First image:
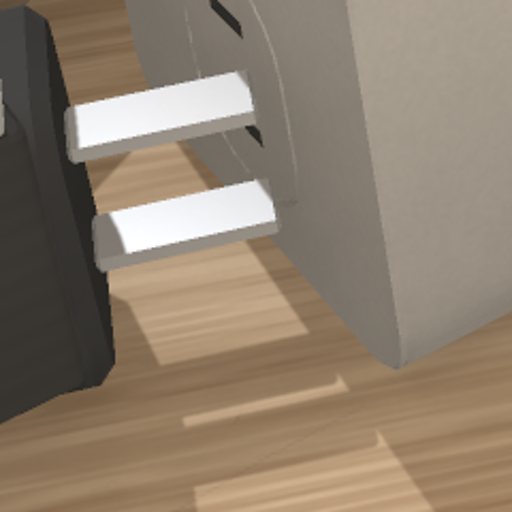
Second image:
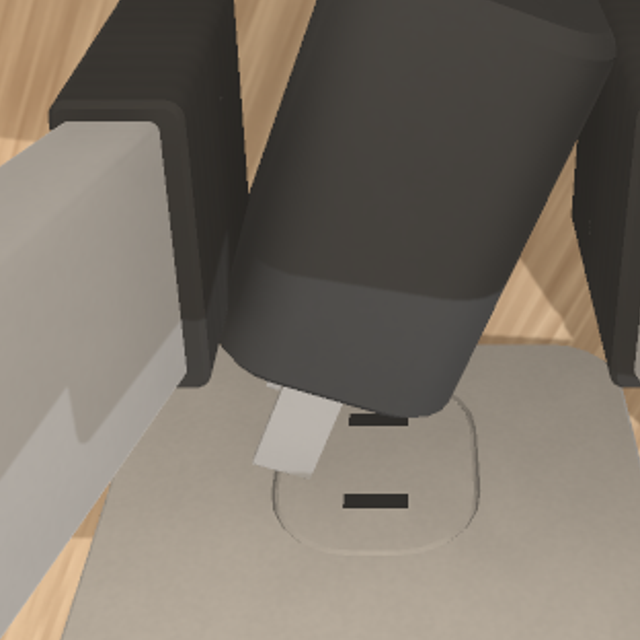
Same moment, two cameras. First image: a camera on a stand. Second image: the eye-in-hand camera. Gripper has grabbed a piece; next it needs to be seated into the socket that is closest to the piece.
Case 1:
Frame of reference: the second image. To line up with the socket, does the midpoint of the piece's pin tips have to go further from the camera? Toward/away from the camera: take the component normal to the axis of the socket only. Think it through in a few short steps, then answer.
The second image: leading end at (286, 428), socket at (377, 458)
The first image: leading end at (266, 150), socket at (235, 69)
Let g be the gap along the axis, d the offset away from the second image's camera, and s the offset to the right in the second image
s ≈ -9.8 mm
In the second image it looks 3.4 mm out along the axis: 0.74 g + 0.68 d + 0.03 s = 3.4
In the first image it looks 7.9 mm across the axis (down is positive): 0.84 d - 0.54 s = 7.9
Solving: g = 2.1 mm, d = 3.1 mm
=> no
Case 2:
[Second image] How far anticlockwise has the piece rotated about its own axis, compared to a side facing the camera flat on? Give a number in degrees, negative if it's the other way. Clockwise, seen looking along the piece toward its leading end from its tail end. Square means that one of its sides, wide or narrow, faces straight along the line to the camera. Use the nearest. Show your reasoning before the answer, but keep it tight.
Across its leading end, its midline runs from (259, 421) to (313, 436)
Square to the camera, that would run from (260, 418) to (312, 439)
So it's rolled about 10° anticlockwise
=> 10
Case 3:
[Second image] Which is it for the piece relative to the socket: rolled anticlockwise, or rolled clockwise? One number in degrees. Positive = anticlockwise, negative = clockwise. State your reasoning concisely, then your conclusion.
Across its leading end, its midline runs from (259, 421) to (313, 436)
Matched to the socket, that would run from (259, 421) to (313, 436)
So it's rolled about 0°
=> 0
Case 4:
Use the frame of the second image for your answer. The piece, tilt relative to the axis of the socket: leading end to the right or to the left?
left
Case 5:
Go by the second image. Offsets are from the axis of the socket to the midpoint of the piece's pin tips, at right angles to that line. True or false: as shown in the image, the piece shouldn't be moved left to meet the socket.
True
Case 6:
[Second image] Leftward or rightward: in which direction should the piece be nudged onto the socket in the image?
Rightward
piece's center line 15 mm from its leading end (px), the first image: (101, 186)
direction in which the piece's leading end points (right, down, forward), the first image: [0.97, -0.19, 0.17]
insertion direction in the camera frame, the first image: [0.82, -0.34, 0.46]
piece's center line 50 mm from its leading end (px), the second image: (451, 29)
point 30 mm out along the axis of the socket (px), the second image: (373, 224)
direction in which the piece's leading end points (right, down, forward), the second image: [-0.35, 0.83, 0.43]
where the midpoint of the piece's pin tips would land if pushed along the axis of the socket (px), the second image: (287, 444)
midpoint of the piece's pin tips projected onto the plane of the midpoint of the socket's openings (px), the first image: (288, 140)
